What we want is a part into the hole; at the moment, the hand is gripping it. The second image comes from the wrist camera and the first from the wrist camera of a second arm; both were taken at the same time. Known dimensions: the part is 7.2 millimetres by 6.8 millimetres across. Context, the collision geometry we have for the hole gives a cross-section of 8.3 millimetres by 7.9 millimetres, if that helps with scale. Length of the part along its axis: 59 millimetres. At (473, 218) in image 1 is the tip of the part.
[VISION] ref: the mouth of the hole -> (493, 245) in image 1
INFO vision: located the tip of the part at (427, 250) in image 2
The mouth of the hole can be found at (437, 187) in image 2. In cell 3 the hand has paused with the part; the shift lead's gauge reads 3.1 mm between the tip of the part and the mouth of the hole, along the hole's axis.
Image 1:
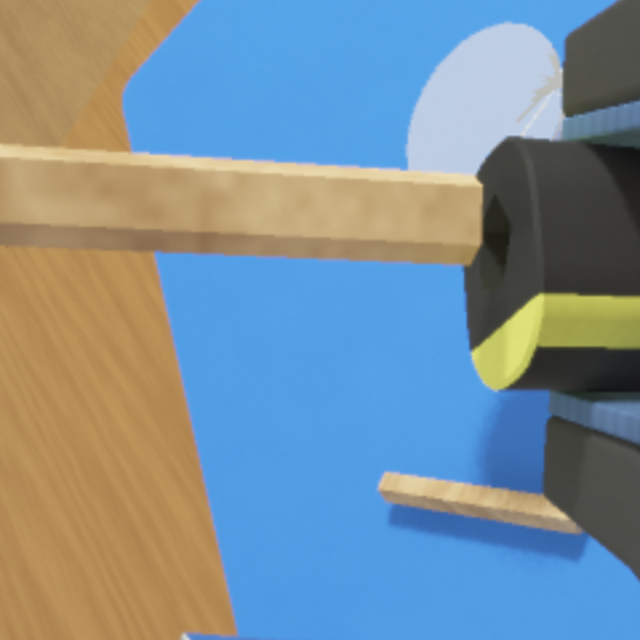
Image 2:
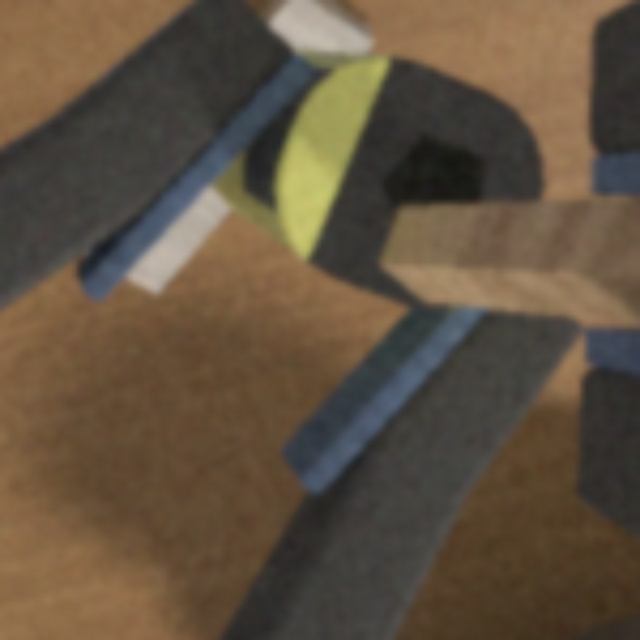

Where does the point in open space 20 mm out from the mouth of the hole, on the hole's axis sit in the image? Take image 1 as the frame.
(241, 231)
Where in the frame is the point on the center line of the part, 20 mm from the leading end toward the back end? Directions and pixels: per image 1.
(203, 204)
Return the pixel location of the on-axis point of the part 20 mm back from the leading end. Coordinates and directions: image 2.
(521, 252)
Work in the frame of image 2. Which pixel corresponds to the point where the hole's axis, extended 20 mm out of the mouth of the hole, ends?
(505, 212)
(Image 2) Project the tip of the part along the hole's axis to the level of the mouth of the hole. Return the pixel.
(418, 245)
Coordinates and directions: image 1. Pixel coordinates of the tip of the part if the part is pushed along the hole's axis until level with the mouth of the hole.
(511, 221)
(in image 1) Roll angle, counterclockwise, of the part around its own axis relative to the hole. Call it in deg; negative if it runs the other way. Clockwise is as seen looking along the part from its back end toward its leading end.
18
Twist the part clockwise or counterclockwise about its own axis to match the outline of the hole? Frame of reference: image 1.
Clockwise
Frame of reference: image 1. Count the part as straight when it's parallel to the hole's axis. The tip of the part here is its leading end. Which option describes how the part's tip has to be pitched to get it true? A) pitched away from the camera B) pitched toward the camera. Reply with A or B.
A
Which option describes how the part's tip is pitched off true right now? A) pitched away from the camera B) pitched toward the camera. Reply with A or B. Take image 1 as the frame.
B
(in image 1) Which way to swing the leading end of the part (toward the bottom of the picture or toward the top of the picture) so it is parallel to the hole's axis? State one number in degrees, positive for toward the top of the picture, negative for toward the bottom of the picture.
0
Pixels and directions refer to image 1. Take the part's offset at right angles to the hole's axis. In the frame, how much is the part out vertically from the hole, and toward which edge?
2.0 mm, toward the top edge
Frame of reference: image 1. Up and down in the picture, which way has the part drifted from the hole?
Up
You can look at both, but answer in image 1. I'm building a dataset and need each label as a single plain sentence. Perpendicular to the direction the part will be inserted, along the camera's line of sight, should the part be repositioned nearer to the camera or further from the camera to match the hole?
It should be repositioned further from the camera.
